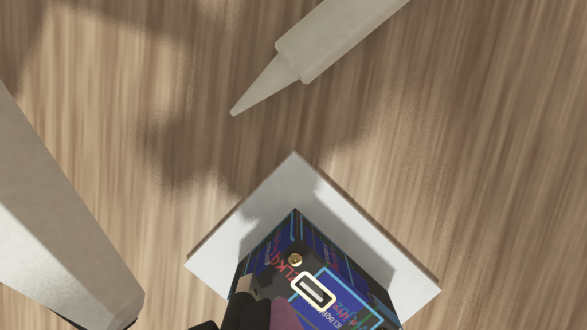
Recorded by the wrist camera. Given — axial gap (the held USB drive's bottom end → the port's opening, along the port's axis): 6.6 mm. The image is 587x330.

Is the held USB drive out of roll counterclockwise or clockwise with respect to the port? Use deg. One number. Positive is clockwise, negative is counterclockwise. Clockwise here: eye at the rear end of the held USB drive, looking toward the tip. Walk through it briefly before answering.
Across its tip, its midline runs from (248, 293) to (261, 288)
Matched to the port, that would run from (249, 295) to (259, 286)
So it's rolled about 22° clockwise
=> 22
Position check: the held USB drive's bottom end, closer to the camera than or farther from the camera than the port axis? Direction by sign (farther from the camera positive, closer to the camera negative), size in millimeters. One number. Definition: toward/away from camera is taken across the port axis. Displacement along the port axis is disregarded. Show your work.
Tip at (254, 291), port at (313, 291)
Gap along the axis ≈ 6.6 mm
Pushed straight in, it lands at (257, 279)
Its miss has a component of 8.6 px closer to the camera
Scale that way ≈ 2.81 px/mm
Offset = 8.6 / 2.81 = 3.1 mm
=> -3.1
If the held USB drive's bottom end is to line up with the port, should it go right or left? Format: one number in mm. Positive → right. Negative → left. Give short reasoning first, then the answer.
Tip at (254, 291), port at (313, 291)
Gap along the axis ≈ 6.6 mm
Pushed straight in, it lands at (257, 279)
Its miss has a component of 57.1 px left
Scale that way ≈ 3.13 px/mm
Offset = 57.1 / 3.13 = 18.2 mm
=> 18.2
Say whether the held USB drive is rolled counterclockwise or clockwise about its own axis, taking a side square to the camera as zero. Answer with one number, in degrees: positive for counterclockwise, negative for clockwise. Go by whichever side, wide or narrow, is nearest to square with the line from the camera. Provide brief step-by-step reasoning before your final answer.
Across its tip, its midline runs from (248, 293) to (261, 288)
Square to the camera, that would run from (247, 289) to (262, 292)
So it's rolled about 36° counterclockwise
=> 36
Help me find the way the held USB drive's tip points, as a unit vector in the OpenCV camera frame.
[0.01, -0.24, 0.97]
